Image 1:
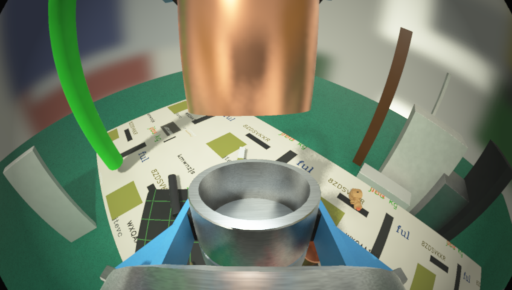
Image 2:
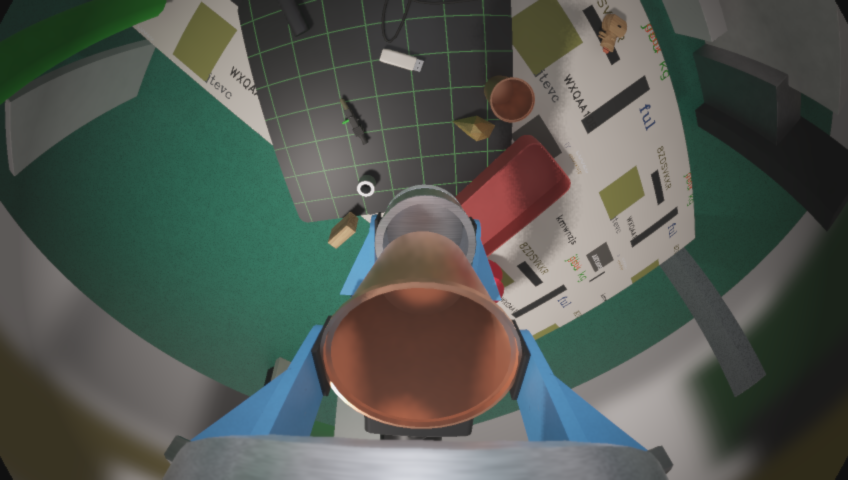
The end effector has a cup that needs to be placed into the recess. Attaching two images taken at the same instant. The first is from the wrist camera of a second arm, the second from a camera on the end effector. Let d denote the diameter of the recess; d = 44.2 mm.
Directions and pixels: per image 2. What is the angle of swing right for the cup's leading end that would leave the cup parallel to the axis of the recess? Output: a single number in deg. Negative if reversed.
-1
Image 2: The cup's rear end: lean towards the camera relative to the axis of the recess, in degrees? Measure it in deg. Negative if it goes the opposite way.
-1
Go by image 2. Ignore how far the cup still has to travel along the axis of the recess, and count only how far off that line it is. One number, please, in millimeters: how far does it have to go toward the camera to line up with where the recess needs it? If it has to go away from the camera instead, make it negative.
+2.8 mm
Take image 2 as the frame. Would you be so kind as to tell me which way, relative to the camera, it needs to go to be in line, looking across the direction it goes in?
Toward the camera
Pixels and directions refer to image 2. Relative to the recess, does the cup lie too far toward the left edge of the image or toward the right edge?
It lies too far toward the left edge.
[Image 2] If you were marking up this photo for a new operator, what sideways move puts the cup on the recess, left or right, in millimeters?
Right, 2.1 mm
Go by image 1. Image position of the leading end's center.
[249, 106]
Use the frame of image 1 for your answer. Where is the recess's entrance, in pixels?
[254, 183]
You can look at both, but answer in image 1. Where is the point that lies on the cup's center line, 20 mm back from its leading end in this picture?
[248, 46]
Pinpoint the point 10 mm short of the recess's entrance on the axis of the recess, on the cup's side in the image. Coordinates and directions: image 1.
[254, 160]
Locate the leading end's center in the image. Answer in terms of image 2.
[422, 276]
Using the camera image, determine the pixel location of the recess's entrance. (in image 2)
[425, 245]
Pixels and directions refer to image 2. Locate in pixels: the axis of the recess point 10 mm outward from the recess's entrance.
[426, 252]
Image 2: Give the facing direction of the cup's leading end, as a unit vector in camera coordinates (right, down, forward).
[0.01, -0.33, 0.94]
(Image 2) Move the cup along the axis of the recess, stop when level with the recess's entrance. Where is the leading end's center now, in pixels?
[421, 251]
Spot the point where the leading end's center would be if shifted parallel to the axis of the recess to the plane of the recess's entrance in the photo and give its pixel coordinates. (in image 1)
[249, 187]
